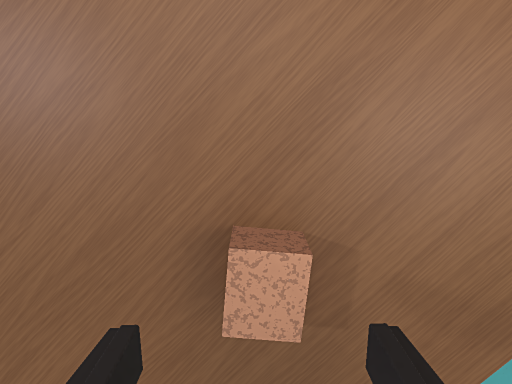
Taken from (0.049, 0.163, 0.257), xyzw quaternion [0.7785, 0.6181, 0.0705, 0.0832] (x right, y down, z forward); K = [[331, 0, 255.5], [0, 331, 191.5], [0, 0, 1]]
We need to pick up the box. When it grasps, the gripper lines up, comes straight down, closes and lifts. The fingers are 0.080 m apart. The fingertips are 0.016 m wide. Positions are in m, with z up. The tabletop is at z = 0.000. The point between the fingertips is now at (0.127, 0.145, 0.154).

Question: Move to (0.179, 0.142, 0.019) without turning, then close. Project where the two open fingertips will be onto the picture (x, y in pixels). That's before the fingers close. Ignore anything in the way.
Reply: (214, 289) and (315, 288)

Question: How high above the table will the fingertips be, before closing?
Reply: 0.019 m

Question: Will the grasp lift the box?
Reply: Yes
